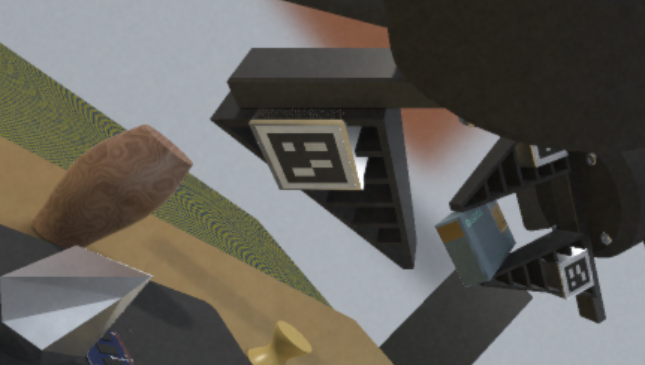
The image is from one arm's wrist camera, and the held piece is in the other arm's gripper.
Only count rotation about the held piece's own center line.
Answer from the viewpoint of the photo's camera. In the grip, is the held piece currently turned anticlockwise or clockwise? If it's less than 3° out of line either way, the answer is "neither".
anticlockwise
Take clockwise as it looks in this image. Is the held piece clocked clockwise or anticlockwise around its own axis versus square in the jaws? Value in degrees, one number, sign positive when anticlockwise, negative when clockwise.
11
